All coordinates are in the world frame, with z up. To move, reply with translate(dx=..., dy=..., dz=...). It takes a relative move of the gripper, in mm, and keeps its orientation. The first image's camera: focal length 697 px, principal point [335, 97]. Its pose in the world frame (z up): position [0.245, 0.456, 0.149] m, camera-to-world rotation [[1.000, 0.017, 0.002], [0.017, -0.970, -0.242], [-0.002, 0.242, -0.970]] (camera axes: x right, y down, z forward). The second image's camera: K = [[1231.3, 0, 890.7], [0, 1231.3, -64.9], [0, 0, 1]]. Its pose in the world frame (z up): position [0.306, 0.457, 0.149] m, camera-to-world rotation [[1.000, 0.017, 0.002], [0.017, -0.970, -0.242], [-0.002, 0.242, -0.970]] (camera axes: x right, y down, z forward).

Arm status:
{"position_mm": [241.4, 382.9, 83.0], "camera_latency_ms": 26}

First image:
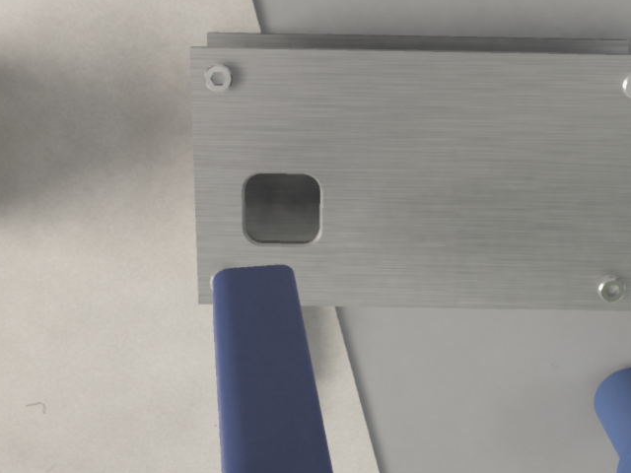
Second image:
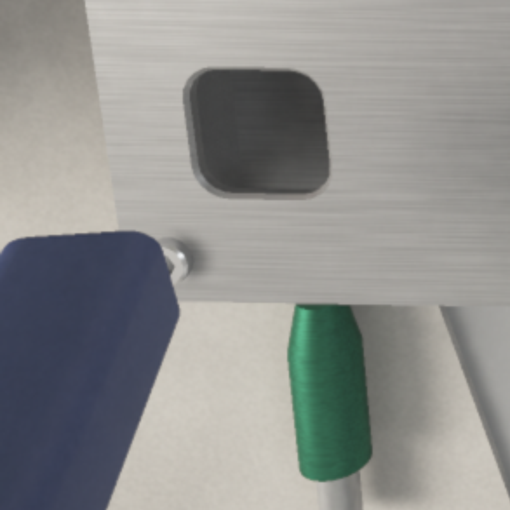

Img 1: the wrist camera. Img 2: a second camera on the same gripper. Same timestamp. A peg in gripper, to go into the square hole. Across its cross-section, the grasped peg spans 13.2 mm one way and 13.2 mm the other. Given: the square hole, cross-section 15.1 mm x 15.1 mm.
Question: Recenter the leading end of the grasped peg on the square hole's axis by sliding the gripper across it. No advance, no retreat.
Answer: translate(dx=2.9, dy=3.9, dz=0.0)
